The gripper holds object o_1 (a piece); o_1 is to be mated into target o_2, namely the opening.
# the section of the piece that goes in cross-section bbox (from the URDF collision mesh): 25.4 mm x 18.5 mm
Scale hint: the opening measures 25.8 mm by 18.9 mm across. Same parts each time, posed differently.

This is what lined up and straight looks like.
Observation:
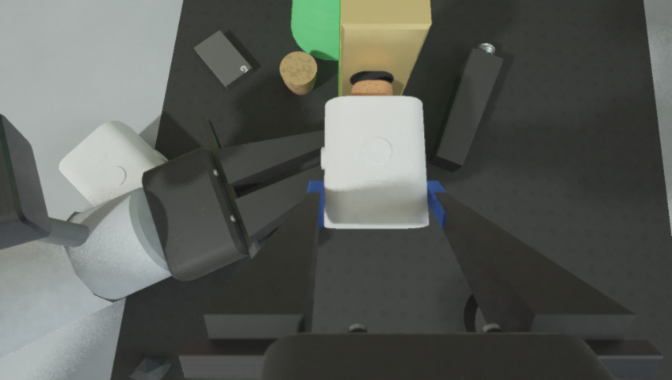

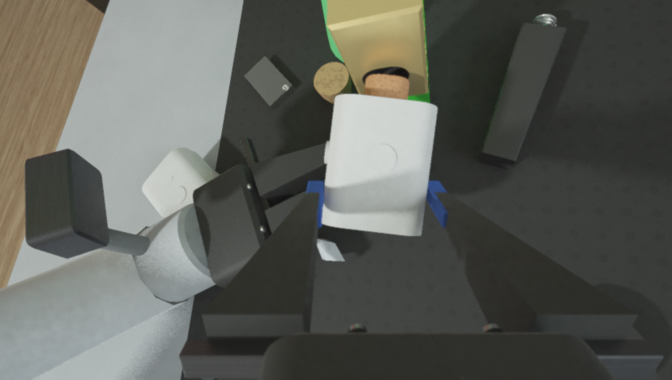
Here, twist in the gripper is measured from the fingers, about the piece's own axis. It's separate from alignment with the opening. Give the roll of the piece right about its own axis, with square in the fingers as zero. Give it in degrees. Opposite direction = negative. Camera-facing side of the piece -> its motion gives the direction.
-1
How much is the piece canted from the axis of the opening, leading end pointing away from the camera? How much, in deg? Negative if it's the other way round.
-14
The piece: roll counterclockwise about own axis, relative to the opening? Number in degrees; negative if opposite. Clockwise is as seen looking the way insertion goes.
-18
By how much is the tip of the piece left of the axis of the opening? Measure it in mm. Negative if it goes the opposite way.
-1.2
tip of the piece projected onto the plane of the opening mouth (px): [387, 75]
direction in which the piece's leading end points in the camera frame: [0.12, -0.99, -0.03]
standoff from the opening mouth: 2.9 mm

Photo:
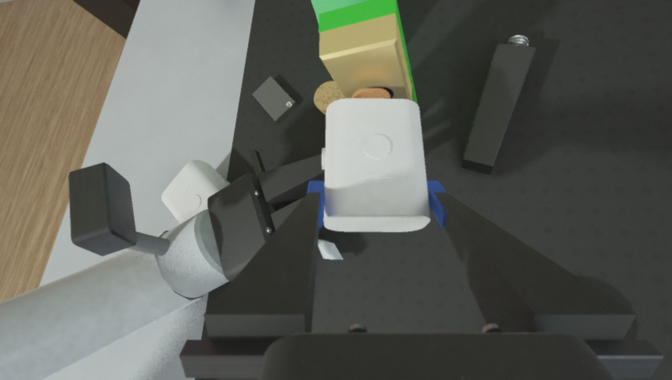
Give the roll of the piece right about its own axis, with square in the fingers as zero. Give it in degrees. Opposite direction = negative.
0
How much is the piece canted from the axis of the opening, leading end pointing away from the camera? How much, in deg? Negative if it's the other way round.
6
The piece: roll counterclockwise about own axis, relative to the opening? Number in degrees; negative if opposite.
-19
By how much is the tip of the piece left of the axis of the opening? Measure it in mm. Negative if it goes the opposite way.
1.6
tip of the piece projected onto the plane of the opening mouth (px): [370, 91]
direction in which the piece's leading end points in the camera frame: [0.01, -0.93, 0.36]
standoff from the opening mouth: 4.3 mm

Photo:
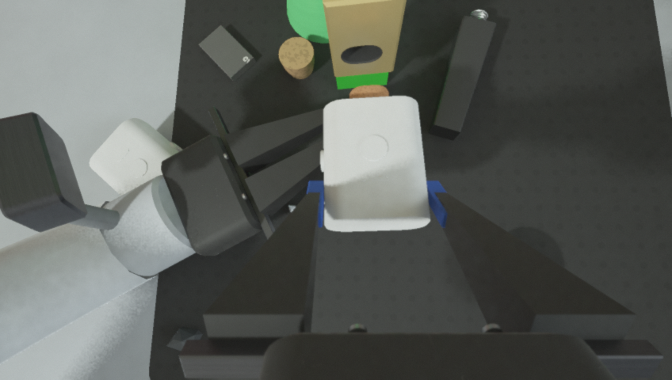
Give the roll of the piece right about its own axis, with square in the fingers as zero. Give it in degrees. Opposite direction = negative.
-4
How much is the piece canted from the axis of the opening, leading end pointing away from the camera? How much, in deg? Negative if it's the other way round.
9
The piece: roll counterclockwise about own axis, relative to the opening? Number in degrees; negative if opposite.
0
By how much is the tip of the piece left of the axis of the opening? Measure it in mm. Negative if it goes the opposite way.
-2.6
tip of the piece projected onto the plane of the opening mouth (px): [365, 54]
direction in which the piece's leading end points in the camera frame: [-0.02, -0.95, 0.30]
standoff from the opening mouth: 27.4 mm

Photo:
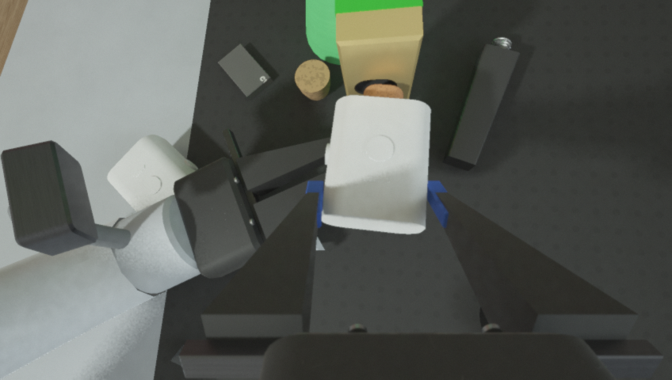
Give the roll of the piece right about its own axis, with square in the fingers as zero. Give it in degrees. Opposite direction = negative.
-3
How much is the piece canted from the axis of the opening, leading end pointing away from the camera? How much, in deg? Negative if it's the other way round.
8
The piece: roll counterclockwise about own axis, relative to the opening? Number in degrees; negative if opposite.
-4
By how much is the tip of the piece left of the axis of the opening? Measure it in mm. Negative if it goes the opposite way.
-5.0
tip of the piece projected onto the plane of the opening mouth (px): [383, 85]
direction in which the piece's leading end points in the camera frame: [0.12, -0.95, 0.28]
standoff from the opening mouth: 4.8 mm

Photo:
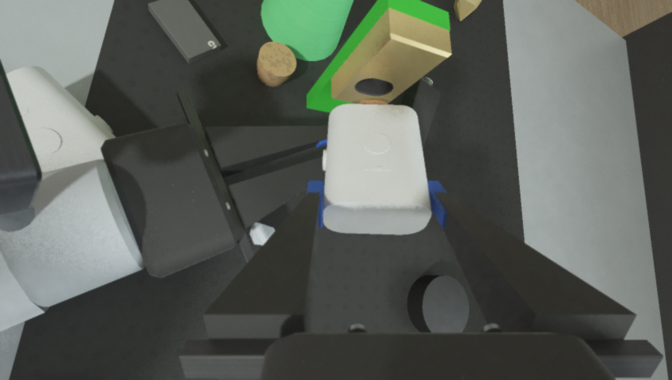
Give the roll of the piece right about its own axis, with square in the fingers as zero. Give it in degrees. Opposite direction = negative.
0
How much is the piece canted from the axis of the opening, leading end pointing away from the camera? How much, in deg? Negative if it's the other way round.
21
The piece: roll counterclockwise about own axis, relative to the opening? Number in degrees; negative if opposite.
25
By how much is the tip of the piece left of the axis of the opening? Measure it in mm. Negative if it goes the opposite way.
2.5
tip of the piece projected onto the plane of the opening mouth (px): [370, 90]
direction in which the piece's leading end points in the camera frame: [0.03, -0.84, 0.55]
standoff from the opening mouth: 14.4 mm

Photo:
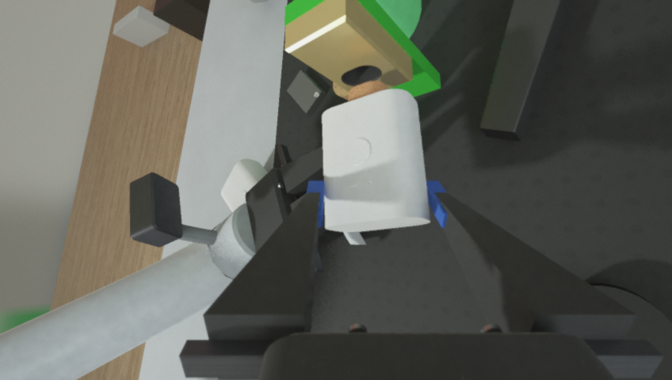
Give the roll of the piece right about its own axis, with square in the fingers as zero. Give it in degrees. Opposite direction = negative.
-31
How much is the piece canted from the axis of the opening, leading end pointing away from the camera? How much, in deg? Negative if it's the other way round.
2
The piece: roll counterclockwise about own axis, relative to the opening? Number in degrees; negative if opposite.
-7
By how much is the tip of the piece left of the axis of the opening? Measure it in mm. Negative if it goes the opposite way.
-3.6
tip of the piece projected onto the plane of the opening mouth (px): [366, 74]
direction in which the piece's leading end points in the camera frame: [-0.04, -0.97, 0.25]
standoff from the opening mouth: 11.7 mm

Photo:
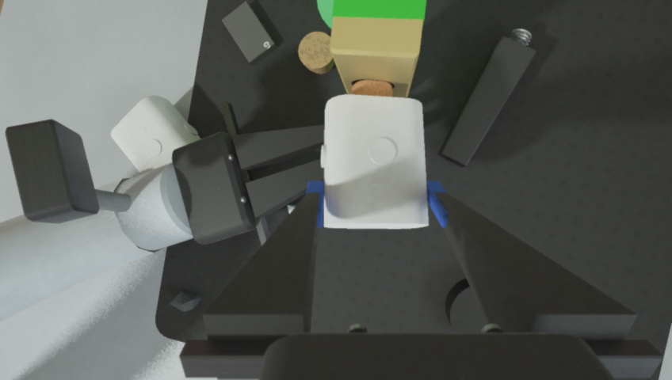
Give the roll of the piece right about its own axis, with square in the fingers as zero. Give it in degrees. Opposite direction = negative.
8
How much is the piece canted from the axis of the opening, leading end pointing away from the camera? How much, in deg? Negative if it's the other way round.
12
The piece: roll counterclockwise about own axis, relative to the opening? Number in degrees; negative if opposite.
-15
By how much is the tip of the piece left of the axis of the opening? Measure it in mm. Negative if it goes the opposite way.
0.4
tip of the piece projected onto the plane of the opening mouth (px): [372, 83]
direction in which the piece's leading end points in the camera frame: [0.00, -0.98, 0.19]
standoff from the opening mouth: 2.8 mm
